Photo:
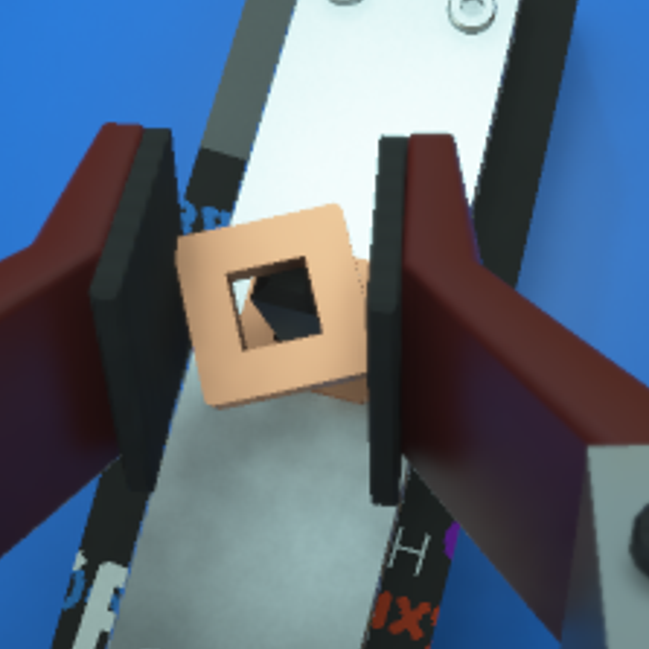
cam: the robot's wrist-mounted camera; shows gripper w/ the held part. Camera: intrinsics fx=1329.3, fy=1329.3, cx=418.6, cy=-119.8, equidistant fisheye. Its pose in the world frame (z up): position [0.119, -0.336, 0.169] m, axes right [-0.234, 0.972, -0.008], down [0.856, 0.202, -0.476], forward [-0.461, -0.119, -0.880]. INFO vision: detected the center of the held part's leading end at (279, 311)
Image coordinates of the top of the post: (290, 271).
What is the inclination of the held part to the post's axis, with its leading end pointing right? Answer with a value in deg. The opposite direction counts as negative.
0
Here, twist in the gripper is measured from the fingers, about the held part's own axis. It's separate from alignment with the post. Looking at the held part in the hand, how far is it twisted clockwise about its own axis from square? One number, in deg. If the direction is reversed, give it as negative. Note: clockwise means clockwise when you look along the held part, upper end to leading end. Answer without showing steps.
-15
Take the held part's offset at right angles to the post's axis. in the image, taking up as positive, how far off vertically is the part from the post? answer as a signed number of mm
-3.7 mm
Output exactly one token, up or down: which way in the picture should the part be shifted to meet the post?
up
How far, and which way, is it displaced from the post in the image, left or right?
0.8 mm left
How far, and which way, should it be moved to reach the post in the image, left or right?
0.8 mm right
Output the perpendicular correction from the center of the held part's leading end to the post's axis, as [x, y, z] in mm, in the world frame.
[-3.8, -0.1, 0.0]
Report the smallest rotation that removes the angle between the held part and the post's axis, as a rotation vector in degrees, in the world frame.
[0, 0, 0]
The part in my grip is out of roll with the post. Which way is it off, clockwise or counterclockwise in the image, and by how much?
Counterclockwise, by 28°.
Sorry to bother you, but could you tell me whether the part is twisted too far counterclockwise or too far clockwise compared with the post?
Counterclockwise
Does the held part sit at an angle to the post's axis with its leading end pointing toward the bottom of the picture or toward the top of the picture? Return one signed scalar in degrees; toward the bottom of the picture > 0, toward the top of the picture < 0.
0
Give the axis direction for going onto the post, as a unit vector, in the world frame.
[0.00, 0.00, -1.00]
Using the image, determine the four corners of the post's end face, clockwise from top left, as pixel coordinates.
(277, 250), (312, 259), (303, 293), (267, 284)
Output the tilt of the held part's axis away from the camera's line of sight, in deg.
12°
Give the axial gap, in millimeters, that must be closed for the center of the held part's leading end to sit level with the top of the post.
Hard to tell from nearly end-on: probably 0 to 10 mm. A side view would settle it.
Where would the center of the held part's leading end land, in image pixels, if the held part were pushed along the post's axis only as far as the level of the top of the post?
(279, 312)
